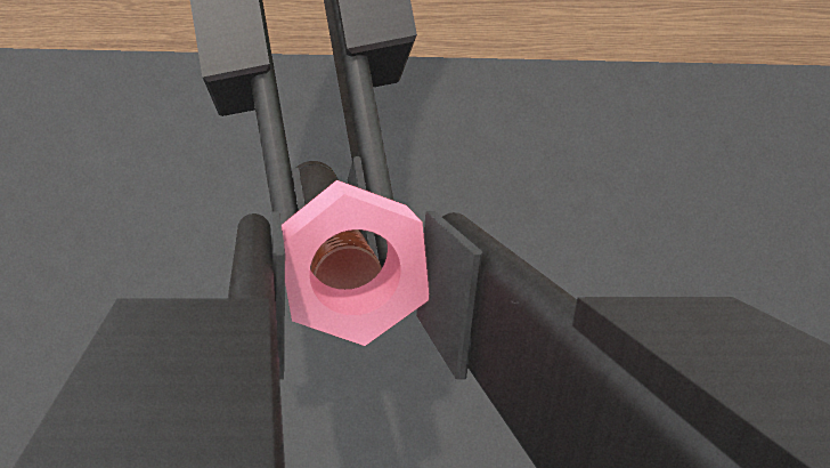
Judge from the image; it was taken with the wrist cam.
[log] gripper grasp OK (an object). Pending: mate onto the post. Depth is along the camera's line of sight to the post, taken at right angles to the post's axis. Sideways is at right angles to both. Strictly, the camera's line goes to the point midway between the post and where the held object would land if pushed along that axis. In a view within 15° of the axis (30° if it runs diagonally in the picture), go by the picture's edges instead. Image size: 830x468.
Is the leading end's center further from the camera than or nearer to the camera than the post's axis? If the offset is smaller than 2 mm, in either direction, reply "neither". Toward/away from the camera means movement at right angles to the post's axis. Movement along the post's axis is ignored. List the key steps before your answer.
Leading end at x=346, y=251, post at x=348, y=279
Gap along the axis ≈ 7.6 mm
Pushed straight on, it lands at x=342, y=241
Its miss has a component of 38.2 px nearer to the camera
Scale that way ≈ 4.34 px/mm
Offset = 38.2 / 4.34 = 8.8 mm
Final answer: Nearer
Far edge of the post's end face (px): x=359, y=307
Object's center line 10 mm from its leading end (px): x=352, y=267
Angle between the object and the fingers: 1°
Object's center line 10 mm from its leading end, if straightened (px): x=353, y=267
